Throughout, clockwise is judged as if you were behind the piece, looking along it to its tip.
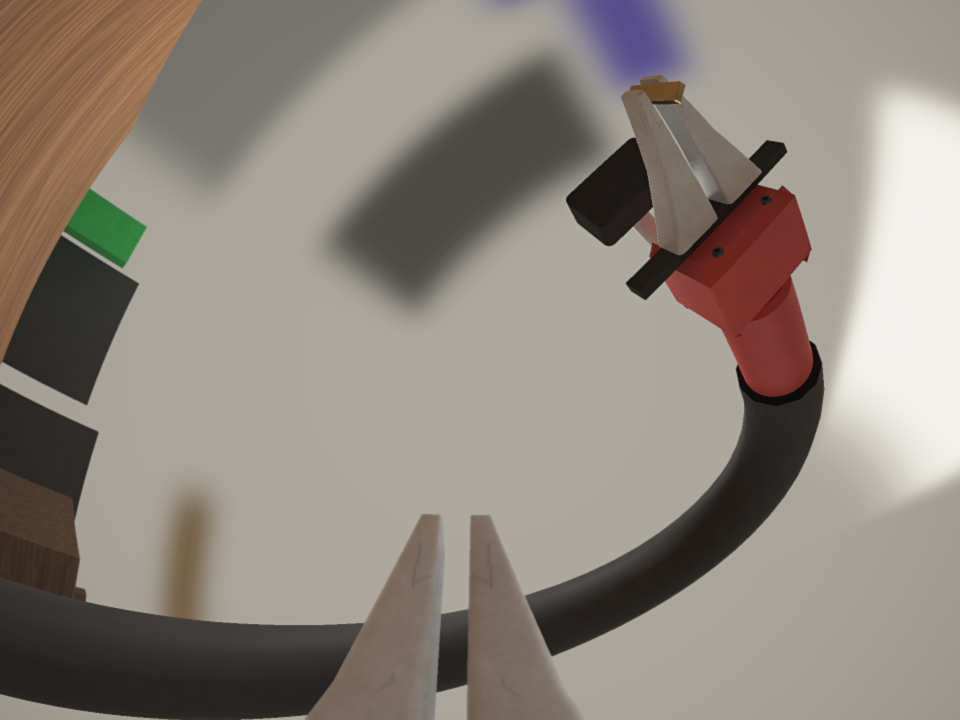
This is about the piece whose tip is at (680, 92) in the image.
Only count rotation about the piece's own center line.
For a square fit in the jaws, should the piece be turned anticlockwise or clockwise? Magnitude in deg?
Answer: 31° anticlockwise
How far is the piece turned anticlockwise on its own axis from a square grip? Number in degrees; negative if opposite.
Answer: -31
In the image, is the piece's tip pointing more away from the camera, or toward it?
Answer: toward
